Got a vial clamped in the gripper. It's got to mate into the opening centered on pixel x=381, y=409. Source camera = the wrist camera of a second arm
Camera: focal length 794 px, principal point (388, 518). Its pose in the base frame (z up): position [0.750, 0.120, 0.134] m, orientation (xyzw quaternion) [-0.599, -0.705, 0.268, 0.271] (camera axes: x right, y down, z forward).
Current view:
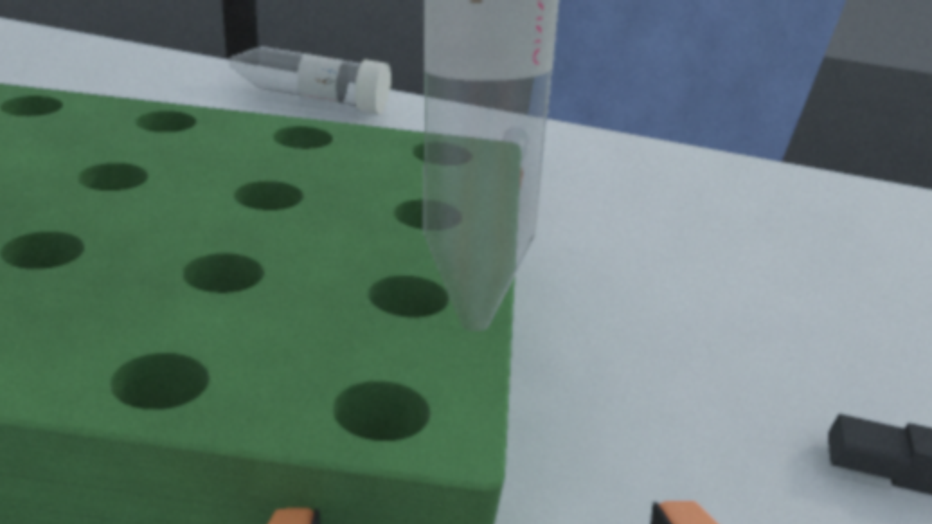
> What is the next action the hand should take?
Swing the vial's rear end 5 degrees right and 6 degrees toward the camera, pivoting on its tip. Move the vial 15 mm left and 5 mm away from the camera. Then slide it straight in.
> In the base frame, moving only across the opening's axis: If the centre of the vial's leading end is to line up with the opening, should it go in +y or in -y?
-y
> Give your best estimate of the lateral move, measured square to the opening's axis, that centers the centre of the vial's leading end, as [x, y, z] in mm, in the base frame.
[-4.3, -15.4, 0.0]
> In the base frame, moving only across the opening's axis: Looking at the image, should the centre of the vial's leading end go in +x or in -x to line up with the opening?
-x
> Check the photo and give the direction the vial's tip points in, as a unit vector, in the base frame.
[0.10, 0.10, -0.99]
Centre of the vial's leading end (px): (474, 325)
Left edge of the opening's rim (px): (332, 404)
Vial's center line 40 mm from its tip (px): (488, 56)
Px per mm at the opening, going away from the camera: 3.1
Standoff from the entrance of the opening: 24 mm
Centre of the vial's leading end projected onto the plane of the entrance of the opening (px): (457, 433)
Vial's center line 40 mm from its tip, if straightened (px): (515, 65)
